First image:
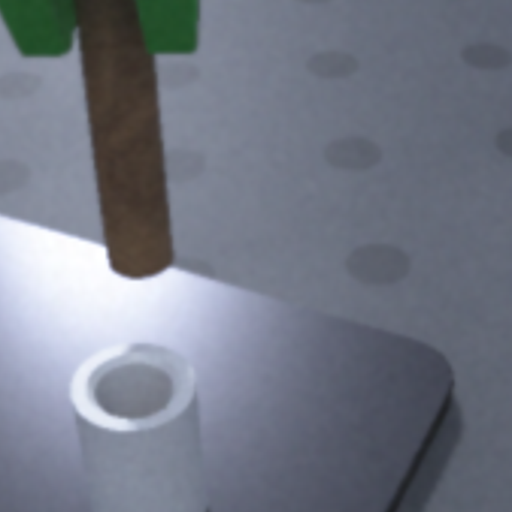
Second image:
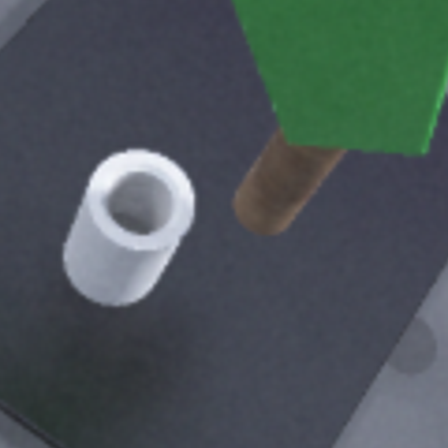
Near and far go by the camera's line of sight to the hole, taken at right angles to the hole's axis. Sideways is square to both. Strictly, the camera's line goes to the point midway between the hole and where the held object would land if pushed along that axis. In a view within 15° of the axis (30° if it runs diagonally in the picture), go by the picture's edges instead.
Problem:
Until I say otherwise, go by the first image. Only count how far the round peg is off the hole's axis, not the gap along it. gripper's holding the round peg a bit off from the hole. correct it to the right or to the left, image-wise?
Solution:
to the left
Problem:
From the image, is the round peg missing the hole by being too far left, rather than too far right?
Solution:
No
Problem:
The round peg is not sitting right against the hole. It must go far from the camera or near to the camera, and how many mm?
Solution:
Near to the camera, by 15.5 mm.
